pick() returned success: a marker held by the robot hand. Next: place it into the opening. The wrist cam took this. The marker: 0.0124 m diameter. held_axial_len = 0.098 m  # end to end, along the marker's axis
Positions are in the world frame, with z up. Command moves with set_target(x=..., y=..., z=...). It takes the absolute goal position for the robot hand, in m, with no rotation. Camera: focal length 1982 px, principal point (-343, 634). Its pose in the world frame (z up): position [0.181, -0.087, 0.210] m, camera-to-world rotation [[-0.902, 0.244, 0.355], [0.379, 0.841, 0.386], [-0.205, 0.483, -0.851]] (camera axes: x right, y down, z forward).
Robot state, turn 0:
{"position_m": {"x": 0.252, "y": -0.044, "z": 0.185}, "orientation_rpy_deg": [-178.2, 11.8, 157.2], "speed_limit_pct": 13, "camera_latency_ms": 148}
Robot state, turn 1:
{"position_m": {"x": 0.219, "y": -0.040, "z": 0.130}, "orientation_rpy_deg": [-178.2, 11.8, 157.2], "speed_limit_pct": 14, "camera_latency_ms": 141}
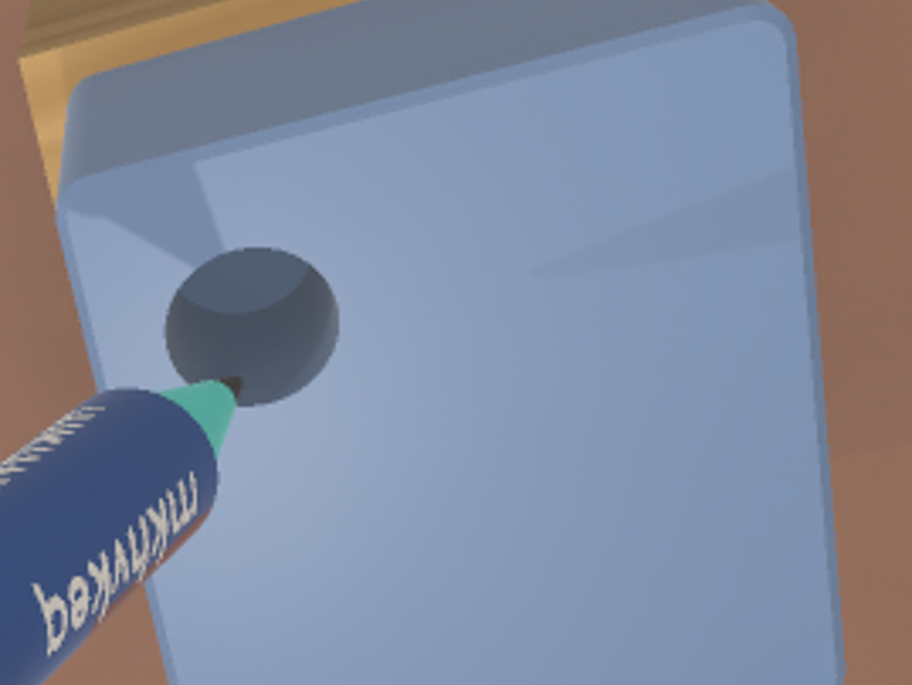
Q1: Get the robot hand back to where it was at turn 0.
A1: set_target(x=0.252, y=-0.044, z=0.185)
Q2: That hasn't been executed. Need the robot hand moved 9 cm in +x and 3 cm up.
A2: set_target(x=0.309, y=-0.040, z=0.160)
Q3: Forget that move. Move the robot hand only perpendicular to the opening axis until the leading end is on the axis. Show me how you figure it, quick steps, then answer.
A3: Now at {"x": 0.219, "y": -0.040, "z": 0.130}
Move by {"x": -0.002, "y": 0.000, "z": 0.000}
x: 0.219 - 0.002 = 0.217
y: -0.040 + 0.000 = -0.040
z: 0.130 + 0.000 = 0.130
So: set_target(x=0.217, y=-0.040, z=0.130)
